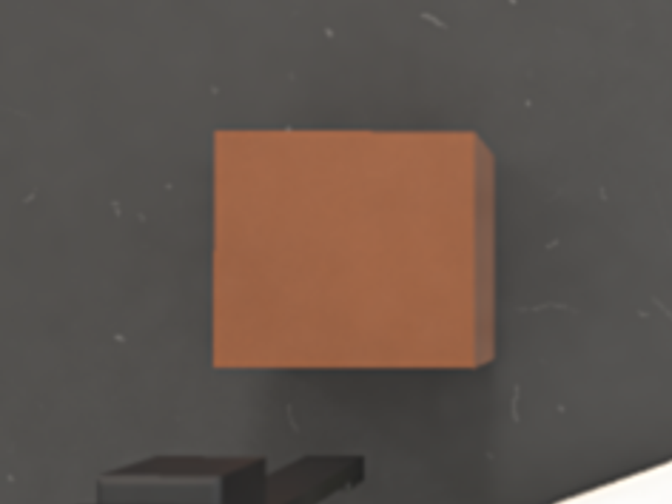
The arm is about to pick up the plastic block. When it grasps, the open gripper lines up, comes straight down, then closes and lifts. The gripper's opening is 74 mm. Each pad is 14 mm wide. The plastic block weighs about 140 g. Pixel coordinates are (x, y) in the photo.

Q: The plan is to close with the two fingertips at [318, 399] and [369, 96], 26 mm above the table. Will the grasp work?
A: Yes
